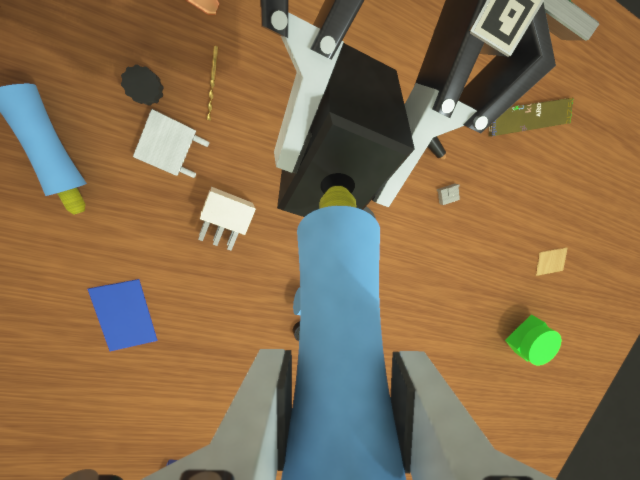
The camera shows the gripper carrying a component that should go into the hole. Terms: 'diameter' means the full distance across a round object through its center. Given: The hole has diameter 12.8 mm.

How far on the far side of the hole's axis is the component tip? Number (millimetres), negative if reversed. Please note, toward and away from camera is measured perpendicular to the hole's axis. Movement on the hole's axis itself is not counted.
-2.9
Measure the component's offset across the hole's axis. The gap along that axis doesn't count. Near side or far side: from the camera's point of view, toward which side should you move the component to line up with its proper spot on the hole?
Far side
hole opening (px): [337, 186]
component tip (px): [337, 194]
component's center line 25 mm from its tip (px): [338, 252]
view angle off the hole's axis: 44°
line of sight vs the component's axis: 45°
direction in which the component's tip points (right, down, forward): [0.02, -0.80, 0.59]
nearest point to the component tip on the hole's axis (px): [337, 199]
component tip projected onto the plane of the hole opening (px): [337, 180]
